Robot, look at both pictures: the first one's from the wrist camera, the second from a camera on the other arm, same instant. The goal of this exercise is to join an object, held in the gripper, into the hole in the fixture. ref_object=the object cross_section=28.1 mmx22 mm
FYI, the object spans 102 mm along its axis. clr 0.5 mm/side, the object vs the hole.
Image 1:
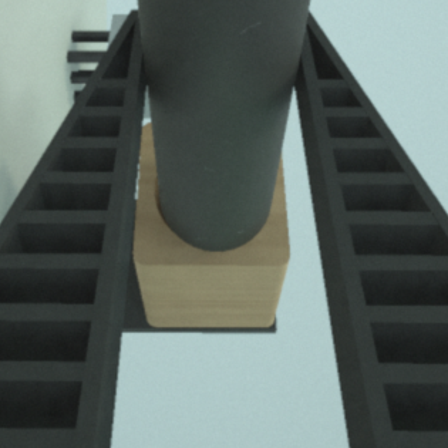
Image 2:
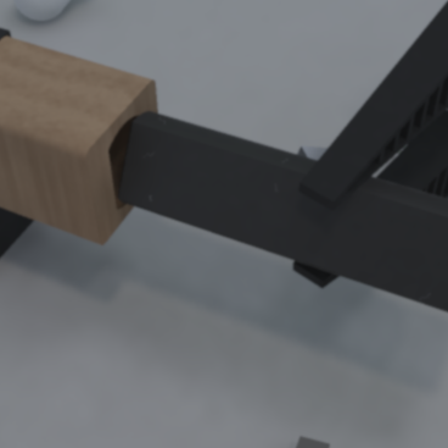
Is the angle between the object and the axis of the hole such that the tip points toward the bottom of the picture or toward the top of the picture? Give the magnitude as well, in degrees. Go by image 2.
1 deg down
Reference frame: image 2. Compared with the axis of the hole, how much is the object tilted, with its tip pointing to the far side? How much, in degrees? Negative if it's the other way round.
0
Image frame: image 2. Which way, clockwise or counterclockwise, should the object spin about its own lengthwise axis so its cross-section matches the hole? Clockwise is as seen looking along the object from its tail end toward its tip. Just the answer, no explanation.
counterclockwise
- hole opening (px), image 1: (211, 188)
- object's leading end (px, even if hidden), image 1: (215, 195)
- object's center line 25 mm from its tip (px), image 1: (217, 150)
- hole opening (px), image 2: (127, 162)
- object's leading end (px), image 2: (135, 156)
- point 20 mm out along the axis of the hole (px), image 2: (188, 183)
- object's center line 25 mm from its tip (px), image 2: (212, 180)
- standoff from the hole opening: 1.4 mm
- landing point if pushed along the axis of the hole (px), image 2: (131, 155)
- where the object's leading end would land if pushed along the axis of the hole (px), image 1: (215, 197)
